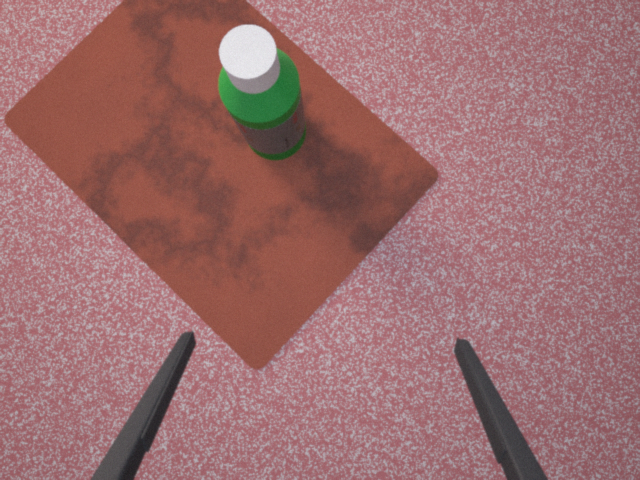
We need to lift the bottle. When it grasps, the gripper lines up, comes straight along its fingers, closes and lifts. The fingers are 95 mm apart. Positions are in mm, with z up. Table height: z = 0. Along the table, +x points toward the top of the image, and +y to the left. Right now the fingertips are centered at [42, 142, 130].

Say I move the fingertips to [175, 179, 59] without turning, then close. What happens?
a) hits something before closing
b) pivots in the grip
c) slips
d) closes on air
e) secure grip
e
